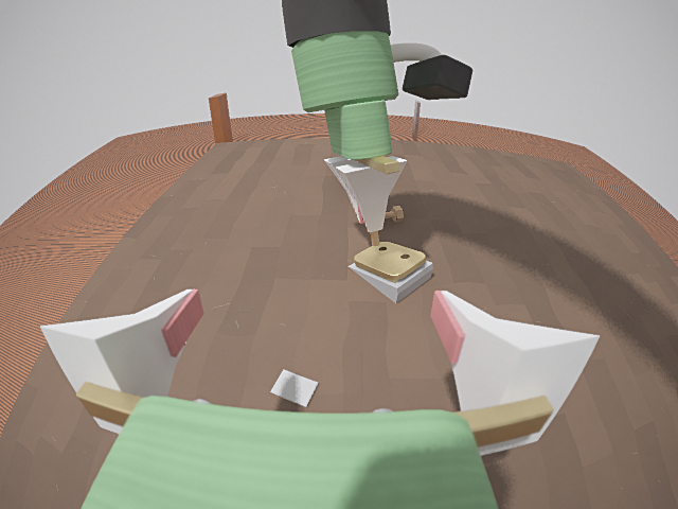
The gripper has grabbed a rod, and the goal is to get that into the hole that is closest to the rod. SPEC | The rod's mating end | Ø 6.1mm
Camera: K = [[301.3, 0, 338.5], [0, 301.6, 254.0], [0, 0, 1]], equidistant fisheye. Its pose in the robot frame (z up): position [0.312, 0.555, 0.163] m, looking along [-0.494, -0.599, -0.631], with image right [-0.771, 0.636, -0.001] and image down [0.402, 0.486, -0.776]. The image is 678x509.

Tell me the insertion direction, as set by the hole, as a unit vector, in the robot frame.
[0.00, 0.27, -0.96]
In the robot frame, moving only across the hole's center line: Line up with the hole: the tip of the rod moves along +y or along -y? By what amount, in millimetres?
0.0 mm
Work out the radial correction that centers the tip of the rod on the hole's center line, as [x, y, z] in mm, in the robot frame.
[-7.0, 0.0, 0.0]
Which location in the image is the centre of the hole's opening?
[382, 248]
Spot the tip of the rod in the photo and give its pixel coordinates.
[375, 244]
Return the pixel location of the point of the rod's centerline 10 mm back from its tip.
[374, 233]
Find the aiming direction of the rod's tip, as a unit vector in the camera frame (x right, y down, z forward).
[0.17, 0.88, 0.45]
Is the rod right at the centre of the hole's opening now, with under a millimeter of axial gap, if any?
No
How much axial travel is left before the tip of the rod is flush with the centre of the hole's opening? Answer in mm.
6.6 mm
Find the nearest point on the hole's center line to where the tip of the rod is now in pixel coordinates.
[381, 241]
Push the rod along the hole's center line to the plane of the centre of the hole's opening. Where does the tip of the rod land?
[376, 252]
